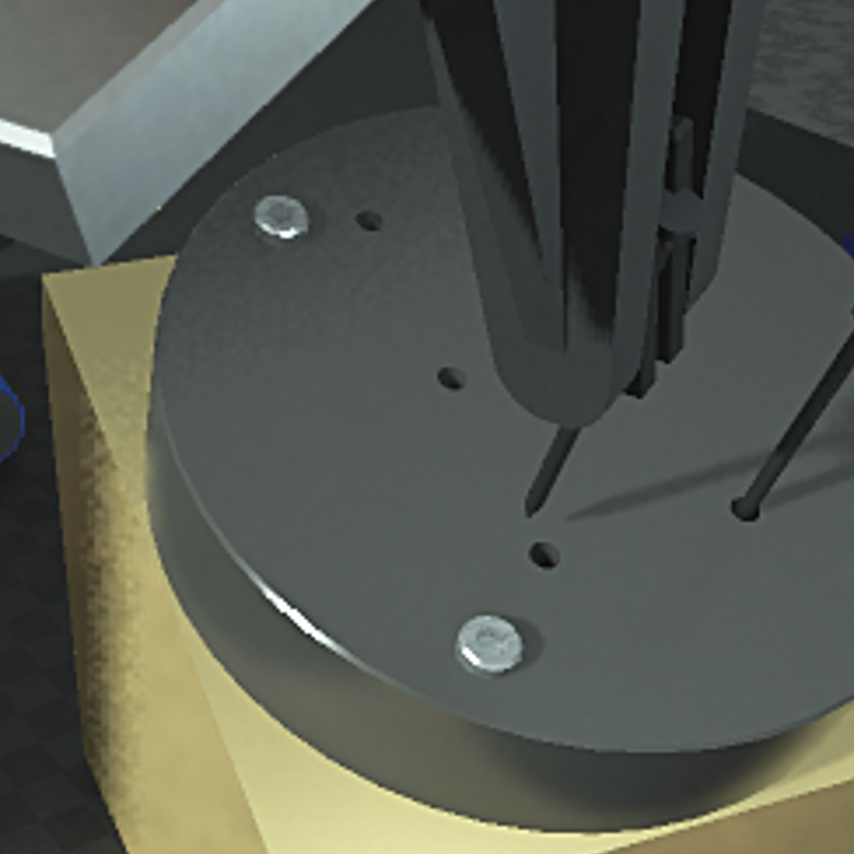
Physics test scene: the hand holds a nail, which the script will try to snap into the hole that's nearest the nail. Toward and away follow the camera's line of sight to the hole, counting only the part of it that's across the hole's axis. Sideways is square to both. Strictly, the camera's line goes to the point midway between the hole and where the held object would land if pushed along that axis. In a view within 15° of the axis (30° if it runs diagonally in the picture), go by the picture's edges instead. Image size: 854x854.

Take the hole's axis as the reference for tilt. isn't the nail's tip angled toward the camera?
no
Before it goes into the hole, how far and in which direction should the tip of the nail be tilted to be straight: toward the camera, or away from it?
8° toward the camera
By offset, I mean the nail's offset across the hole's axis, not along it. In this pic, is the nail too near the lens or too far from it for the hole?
Too far
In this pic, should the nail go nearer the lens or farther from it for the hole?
Nearer
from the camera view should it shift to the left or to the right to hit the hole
to the right
